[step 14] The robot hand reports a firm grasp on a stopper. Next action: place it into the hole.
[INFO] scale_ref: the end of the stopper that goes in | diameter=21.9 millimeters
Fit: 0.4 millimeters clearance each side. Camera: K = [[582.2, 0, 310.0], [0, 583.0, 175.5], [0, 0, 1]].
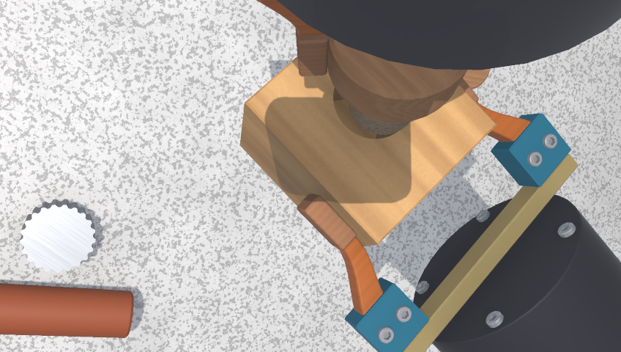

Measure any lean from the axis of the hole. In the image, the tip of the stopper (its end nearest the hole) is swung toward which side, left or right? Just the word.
right
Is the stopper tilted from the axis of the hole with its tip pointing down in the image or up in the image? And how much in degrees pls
Down, 6 degrees
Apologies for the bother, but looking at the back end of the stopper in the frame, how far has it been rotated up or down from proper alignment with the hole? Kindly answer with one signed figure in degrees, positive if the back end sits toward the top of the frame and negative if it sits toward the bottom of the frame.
+6°
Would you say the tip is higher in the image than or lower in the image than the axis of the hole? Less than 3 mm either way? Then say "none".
none
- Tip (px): (382, 102)
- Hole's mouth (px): (373, 98)
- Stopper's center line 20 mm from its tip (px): (390, 71)
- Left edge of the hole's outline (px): (333, 97)
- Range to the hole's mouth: 16.3 cm
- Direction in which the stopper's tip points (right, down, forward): [0.01, 0.25, 0.97]
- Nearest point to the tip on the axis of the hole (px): (377, 94)
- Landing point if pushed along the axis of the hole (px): (378, 106)
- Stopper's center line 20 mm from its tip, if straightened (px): (404, 79)
